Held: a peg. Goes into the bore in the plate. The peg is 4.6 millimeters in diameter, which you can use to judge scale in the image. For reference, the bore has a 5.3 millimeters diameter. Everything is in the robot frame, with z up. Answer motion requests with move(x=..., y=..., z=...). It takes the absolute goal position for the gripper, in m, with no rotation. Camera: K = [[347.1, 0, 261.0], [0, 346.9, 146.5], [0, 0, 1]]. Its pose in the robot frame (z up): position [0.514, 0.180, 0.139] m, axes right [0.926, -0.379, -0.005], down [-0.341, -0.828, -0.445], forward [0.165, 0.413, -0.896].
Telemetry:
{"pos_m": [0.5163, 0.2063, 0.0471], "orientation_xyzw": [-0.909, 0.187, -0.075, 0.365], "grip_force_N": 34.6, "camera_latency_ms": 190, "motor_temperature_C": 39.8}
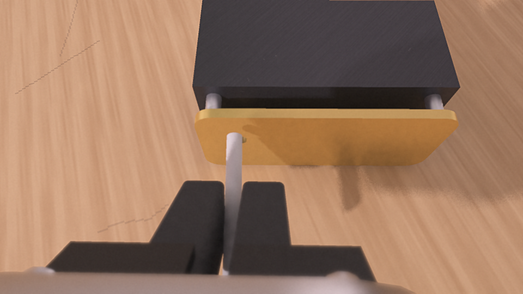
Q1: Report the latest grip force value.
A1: 34.6 N

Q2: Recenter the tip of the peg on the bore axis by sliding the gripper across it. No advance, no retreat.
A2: move(x=0.5168, y=0.2061, z=0.0357)
